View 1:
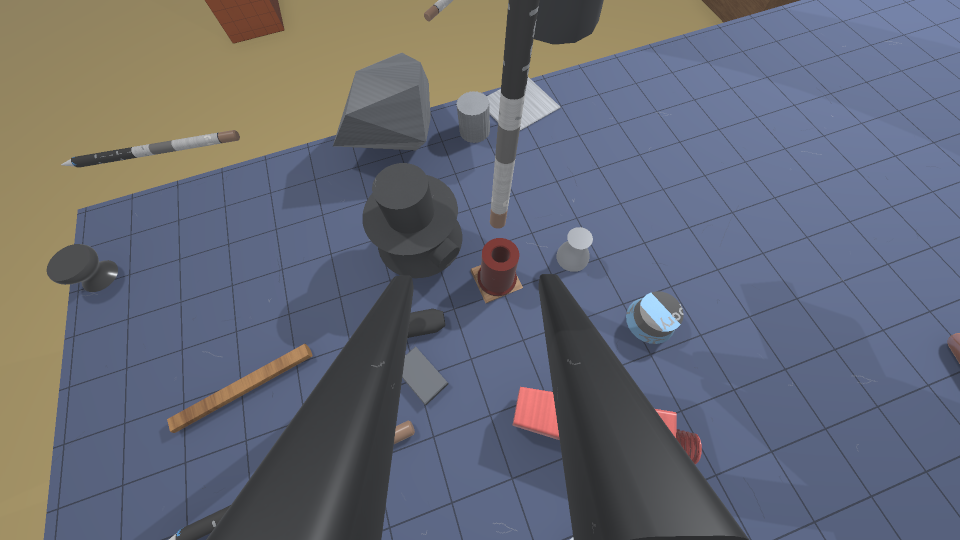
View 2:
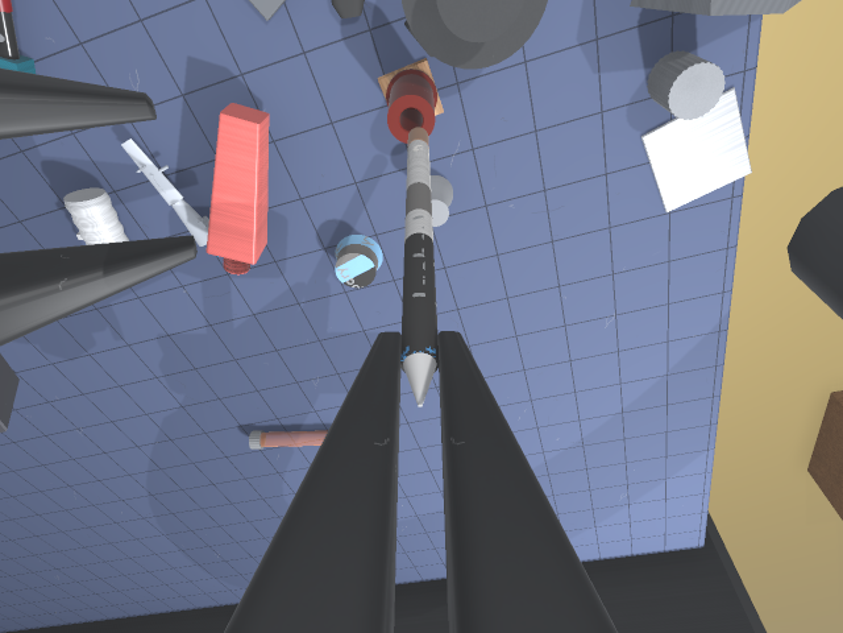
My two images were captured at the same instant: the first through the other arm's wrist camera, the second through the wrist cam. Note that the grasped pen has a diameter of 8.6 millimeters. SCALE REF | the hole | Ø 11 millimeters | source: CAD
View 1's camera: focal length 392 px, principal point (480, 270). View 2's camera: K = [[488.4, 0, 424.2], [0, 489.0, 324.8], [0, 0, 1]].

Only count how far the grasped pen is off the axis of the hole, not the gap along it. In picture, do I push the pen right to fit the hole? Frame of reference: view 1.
Yes
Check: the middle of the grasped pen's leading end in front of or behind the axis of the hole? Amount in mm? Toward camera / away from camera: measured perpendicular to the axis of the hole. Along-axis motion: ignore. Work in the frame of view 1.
2.7 mm behind
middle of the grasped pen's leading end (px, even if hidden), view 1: (497, 222)
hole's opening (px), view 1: (500, 254)
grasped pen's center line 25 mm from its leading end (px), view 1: (500, 194)
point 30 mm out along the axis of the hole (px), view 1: (504, 227)
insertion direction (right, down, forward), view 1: [-0.03, 0.44, 0.90]
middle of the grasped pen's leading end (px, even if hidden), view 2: (418, 136)
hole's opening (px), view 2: (411, 120)
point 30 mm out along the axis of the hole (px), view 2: (410, 145)
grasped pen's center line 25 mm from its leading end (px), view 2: (418, 161)
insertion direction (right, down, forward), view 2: [-0.01, -0.67, 0.74]
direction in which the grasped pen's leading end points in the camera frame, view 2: [-0.01, -0.67, 0.74]
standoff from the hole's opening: 29.4 mm
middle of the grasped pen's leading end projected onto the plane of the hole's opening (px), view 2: (418, 112)
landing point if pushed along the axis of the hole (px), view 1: (494, 249)
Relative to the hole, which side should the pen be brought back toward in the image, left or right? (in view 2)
Left
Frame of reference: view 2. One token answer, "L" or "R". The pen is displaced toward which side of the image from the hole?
R
